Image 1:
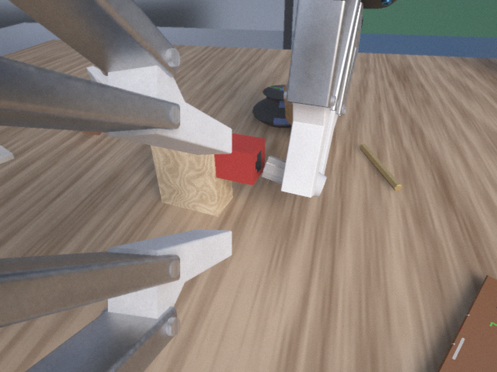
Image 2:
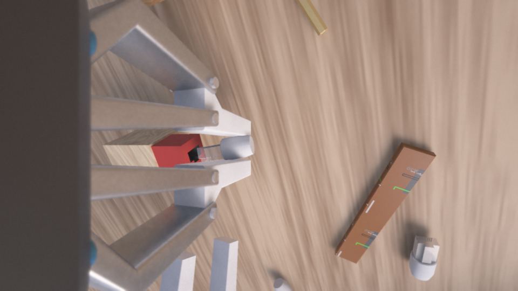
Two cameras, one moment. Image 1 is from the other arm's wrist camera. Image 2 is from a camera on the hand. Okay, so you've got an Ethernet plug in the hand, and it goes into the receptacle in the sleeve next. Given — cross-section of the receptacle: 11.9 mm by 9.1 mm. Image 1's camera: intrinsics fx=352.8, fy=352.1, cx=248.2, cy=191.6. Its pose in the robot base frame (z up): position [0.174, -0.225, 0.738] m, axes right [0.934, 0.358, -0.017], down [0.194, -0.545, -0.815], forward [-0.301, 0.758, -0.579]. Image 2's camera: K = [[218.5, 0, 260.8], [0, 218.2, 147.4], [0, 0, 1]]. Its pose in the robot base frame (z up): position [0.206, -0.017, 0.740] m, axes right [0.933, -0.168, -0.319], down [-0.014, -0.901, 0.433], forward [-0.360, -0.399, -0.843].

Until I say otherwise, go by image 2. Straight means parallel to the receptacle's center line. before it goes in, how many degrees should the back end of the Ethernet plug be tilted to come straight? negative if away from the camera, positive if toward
+10°

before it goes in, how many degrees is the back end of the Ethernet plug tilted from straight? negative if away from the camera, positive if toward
-10°

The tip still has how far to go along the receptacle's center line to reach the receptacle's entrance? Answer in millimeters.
4.1 mm

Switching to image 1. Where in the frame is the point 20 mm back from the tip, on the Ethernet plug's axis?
(300, 178)

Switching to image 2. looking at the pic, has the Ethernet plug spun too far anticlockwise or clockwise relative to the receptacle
clockwise

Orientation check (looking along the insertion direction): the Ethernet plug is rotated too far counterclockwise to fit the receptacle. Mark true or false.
False

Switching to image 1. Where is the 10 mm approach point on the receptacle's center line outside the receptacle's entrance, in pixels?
(276, 165)

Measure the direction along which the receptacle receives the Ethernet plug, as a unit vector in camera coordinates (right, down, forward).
[-0.93, -0.21, 0.32]

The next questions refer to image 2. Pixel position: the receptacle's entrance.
(194, 153)

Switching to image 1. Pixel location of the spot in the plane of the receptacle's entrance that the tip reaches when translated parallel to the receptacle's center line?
(258, 164)

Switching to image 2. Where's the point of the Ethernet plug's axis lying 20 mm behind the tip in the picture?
(232, 148)

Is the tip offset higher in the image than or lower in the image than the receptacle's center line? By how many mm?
0.0 mm

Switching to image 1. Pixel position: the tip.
(265, 165)

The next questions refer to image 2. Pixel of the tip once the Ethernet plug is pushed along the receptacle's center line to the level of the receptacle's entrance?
(196, 153)

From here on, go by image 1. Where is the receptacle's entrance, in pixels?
(259, 161)

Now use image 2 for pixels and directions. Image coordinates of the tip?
(201, 153)

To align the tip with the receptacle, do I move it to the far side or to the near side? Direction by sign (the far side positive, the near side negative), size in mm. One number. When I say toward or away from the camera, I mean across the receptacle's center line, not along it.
-1.4
